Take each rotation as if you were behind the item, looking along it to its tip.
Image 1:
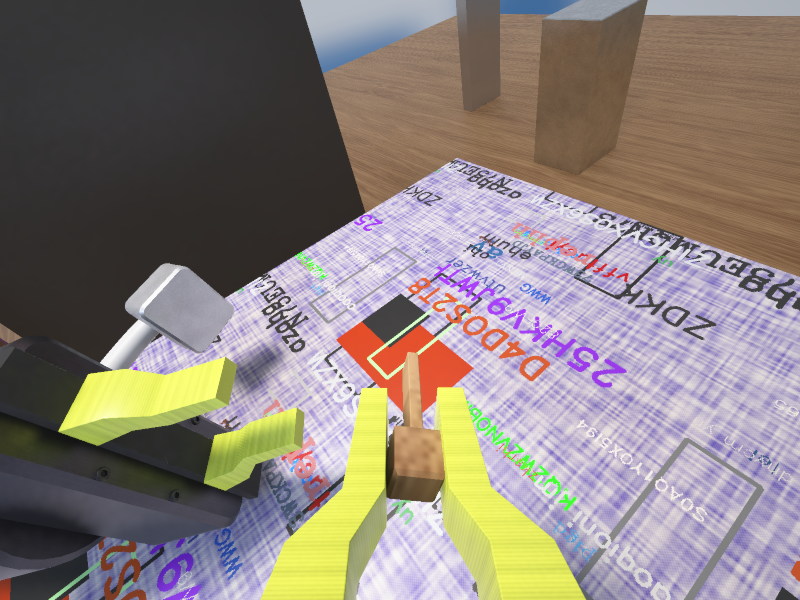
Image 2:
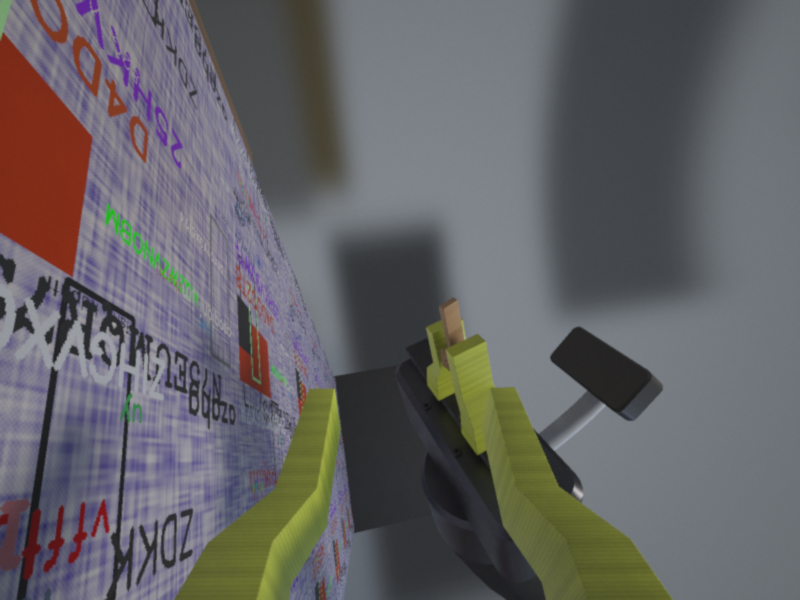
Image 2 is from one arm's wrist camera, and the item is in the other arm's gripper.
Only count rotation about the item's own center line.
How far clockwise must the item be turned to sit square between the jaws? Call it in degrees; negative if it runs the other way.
-11
